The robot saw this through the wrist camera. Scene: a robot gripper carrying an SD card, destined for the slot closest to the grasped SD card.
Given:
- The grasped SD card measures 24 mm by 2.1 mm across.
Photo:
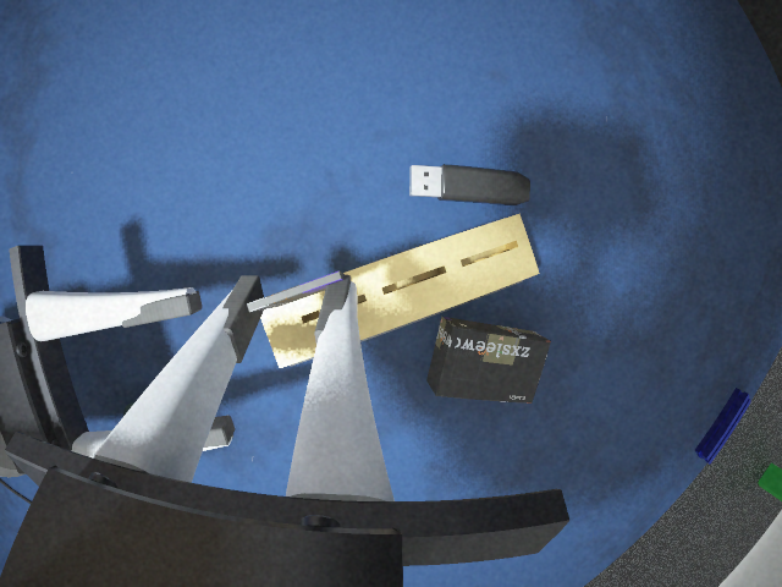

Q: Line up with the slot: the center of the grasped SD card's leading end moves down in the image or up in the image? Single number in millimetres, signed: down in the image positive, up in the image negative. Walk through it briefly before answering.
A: Leading end at (312, 291), slot at (333, 308)
Gap along the axis ≈ 15.6 mm
Pushed straight in, it lands at (317, 290)
Its miss has a component of 18.0 px up in the image
Scale that way ≈ 2.77 px/mm
Offset = 18.0 / 2.77 = 6.5 mm
Answer: 6.5

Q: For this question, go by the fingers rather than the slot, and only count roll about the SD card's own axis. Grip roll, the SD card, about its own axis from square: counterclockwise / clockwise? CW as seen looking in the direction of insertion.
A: counterclockwise

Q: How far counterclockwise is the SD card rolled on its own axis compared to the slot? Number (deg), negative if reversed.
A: 0

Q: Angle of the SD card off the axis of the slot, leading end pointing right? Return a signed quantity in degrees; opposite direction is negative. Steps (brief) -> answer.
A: Leading end at (312, 291)
30 mm back along its center line: (294, 291)
If it were straight, that would be at (297, 293)
The difference has a component of 3.2 px left
At about 4.07 px/mm, that's 3.2 / 4.07 = 0.8 mm
Its rear end leans asin(0.8 / 30) = 2° that way, so its leading end points right
Answer: 2

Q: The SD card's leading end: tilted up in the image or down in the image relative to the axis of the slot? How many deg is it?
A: down, 1 degree

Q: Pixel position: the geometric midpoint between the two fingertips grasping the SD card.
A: (296, 291)

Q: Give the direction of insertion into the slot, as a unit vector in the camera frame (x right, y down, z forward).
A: [-0.09, -0.02, 1.00]

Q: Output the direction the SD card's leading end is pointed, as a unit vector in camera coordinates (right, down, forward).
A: [-0.06, -0.01, 1.00]

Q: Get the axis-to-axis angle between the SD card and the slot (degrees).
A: 2 degrees

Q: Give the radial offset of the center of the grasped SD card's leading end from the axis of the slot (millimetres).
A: 8.7 mm
